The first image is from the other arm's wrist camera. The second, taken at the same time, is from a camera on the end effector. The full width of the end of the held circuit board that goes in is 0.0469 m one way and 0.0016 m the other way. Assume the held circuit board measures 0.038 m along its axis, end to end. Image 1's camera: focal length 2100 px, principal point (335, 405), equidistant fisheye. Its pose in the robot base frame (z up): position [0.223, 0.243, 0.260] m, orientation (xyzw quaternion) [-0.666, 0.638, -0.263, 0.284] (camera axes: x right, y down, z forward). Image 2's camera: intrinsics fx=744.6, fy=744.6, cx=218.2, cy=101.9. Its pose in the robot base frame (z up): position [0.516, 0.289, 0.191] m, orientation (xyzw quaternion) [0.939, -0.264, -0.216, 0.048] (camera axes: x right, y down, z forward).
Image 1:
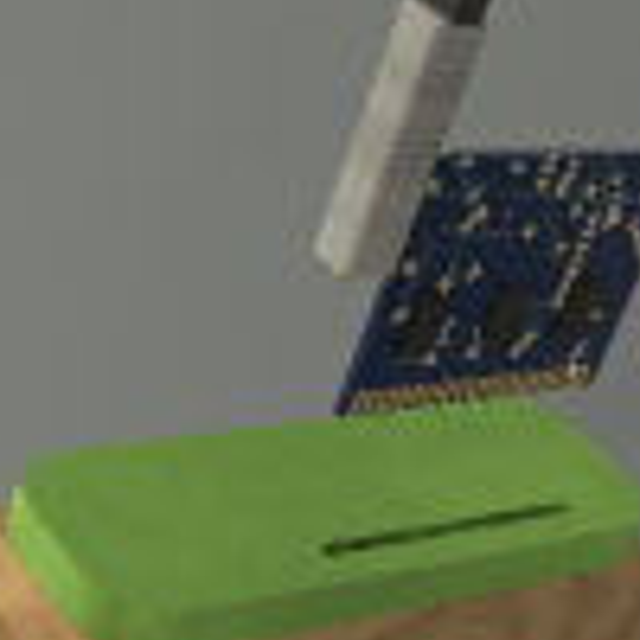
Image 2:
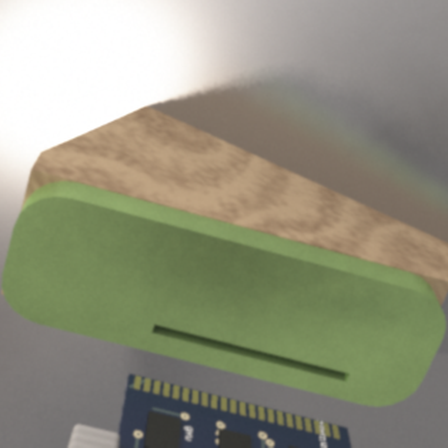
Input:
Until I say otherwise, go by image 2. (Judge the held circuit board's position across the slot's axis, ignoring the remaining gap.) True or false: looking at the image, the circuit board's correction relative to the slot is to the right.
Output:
True
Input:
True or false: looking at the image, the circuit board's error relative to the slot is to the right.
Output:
False
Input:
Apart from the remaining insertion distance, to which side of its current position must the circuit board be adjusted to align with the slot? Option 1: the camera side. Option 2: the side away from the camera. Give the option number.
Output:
2
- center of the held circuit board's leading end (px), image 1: (469, 398)
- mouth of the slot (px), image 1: (454, 527)
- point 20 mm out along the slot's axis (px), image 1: (504, 409)
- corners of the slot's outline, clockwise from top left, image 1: (318, 545), (565, 501), (576, 510), (328, 556)
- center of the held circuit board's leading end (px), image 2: (238, 403)
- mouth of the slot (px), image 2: (251, 353)
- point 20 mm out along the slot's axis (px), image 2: (255, 416)
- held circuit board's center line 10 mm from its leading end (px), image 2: (239, 440)
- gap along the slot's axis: 20 mm
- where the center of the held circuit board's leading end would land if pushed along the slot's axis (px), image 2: (236, 339)
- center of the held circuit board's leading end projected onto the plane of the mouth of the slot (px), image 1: (417, 519)
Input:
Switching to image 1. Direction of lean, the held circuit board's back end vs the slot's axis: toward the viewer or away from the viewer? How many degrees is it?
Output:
0 degrees
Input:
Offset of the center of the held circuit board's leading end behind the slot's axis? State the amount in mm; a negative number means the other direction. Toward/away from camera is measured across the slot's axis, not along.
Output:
-2
